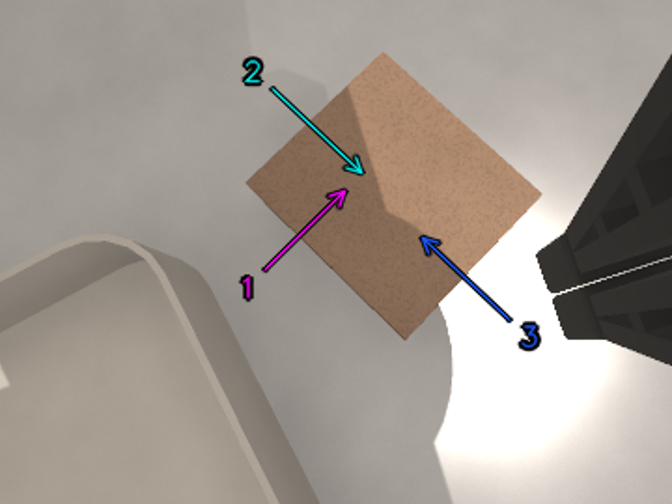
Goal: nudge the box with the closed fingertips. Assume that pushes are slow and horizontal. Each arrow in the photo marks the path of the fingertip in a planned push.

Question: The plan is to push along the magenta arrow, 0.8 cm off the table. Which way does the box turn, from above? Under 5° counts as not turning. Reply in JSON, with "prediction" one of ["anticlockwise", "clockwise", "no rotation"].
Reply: {"prediction": "clockwise"}
